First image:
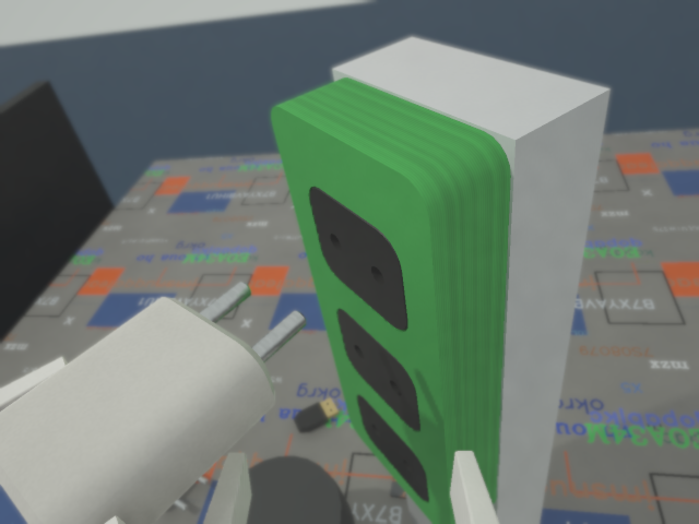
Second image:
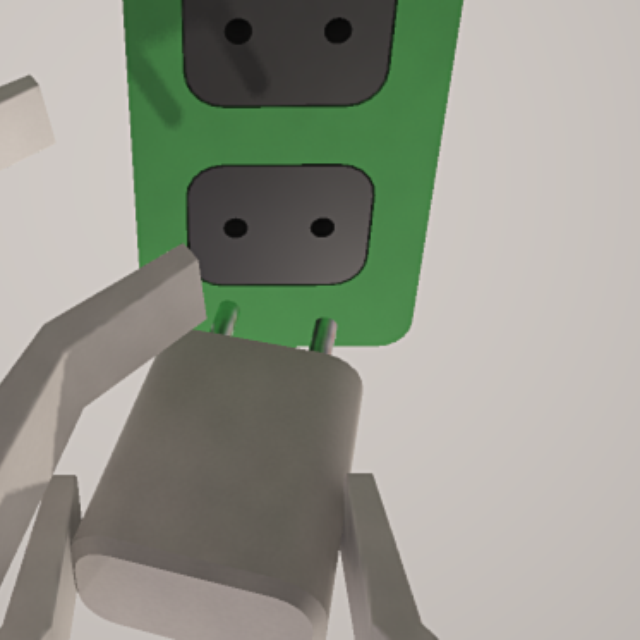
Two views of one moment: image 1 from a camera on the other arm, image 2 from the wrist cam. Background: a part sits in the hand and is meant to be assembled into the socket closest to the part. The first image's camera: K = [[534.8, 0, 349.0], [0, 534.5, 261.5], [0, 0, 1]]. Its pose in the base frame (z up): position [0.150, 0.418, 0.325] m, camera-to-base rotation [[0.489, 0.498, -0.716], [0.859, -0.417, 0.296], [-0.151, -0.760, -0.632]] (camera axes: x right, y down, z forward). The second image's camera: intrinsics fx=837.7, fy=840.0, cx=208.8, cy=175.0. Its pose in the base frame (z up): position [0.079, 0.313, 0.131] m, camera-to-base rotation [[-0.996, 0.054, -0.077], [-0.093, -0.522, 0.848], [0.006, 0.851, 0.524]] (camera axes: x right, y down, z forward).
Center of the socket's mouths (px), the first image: (355, 258)
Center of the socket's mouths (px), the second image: (279, 227)
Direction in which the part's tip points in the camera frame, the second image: [0.26, -0.52, 0.81]
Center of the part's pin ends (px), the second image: (277, 315)
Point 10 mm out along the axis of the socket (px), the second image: (282, 255)
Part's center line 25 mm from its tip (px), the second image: (249, 412)
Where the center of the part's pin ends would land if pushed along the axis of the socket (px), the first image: (358, 253)
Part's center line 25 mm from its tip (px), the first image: (188, 371)

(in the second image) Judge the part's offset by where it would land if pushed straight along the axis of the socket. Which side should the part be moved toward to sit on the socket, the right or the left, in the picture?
right

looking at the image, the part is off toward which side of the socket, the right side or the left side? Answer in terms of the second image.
the left side
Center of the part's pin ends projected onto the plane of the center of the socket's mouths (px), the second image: (269, 238)
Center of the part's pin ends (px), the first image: (272, 301)
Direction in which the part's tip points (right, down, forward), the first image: [0.64, -0.55, 0.54]

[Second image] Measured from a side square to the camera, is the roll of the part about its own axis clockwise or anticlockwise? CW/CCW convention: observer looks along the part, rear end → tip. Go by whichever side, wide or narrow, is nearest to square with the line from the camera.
Anticlockwise
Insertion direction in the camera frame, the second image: [0.00, -0.52, 0.85]

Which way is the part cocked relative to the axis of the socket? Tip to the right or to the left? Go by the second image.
Right

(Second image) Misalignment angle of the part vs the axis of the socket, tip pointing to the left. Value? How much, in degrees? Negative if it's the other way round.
-15

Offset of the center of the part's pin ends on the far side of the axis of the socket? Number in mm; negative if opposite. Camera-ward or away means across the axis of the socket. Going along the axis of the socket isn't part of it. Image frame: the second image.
2.6

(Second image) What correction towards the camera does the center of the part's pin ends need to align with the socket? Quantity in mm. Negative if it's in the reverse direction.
2.6

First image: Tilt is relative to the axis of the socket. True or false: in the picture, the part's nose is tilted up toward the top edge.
True
